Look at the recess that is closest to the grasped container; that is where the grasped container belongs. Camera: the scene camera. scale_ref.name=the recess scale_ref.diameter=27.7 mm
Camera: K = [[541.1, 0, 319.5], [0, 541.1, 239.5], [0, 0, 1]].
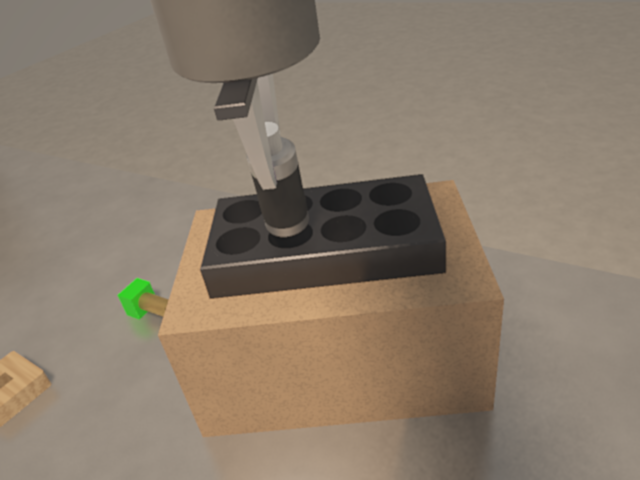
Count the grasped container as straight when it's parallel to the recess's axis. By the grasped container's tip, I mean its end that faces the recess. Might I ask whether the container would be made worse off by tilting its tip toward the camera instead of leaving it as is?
No
